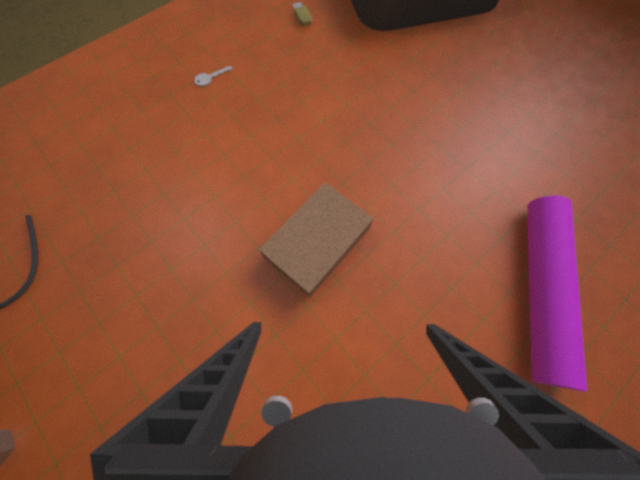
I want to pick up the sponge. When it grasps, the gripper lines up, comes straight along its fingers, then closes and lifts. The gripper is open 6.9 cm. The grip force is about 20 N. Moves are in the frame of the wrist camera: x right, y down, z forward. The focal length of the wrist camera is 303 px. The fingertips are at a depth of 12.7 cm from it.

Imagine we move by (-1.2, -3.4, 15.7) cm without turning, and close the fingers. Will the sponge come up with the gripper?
No.

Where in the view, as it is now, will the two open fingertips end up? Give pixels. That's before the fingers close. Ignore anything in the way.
(281, 242) and (355, 242)

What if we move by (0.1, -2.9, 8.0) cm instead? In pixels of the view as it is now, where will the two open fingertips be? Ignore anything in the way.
(285, 251) and (386, 252)

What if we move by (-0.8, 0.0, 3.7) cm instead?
(260, 307) and (387, 308)

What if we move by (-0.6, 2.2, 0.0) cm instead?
(247, 379) and (411, 381)

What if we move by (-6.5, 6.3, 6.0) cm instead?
(174, 401) and (286, 402)
